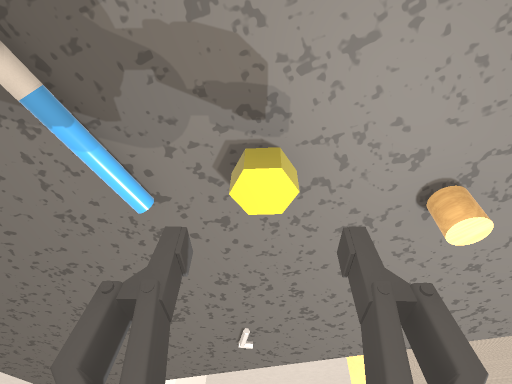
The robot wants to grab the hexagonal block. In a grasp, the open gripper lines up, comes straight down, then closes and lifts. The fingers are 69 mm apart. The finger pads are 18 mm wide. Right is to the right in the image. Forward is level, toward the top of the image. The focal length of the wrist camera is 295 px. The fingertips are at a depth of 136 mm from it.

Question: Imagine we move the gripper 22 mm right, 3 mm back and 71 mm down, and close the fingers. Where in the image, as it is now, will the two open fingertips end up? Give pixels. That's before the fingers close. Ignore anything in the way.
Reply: [245, 158] and [352, 157]

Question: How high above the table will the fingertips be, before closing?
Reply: 12 mm

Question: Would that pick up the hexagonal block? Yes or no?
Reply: No
